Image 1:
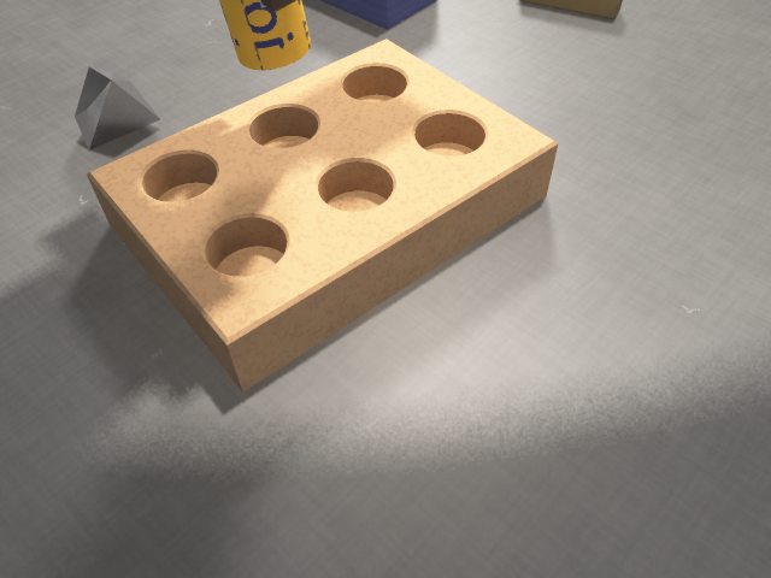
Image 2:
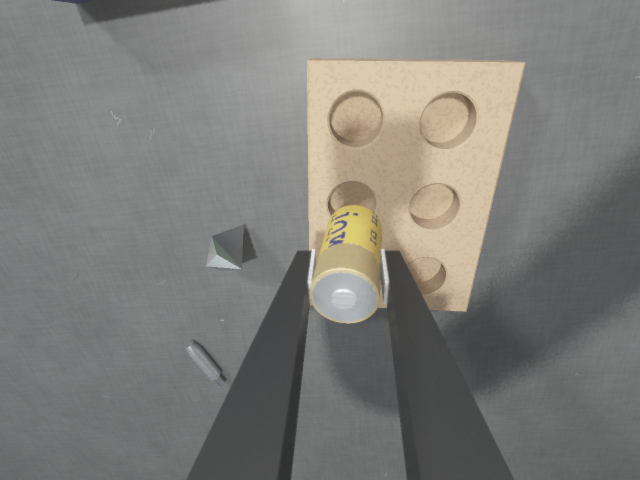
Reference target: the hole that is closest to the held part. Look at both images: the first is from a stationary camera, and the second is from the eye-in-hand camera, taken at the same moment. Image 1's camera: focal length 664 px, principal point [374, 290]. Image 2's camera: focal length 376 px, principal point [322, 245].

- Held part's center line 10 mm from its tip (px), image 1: [267, 23]
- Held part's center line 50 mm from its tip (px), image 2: [344, 297]
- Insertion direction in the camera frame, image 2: [0.05, -0.48, 0.88]
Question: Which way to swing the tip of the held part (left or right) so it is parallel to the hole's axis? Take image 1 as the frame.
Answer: Left
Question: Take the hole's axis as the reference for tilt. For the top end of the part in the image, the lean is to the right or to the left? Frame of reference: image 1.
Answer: left
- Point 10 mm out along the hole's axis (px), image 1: [280, 102]
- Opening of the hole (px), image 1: [283, 125]
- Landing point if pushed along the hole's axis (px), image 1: [286, 125]
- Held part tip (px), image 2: [354, 229]
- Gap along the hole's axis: 31.0 mm
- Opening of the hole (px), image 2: [352, 205]
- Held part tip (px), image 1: [274, 50]
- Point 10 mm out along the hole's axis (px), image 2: [352, 213]
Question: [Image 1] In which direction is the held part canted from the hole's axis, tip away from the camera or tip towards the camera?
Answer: Towards
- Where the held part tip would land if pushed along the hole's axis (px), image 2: [353, 204]
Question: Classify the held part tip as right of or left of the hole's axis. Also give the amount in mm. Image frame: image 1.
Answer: Right, 1.0 mm
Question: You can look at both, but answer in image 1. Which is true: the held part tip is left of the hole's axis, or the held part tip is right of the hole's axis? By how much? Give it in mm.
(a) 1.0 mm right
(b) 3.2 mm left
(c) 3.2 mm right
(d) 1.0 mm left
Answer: a
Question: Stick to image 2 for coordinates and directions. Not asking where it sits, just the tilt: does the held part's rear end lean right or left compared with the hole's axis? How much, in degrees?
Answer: Left, 5.6°
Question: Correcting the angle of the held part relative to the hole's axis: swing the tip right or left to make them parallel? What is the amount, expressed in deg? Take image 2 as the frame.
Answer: Left, 5.6°
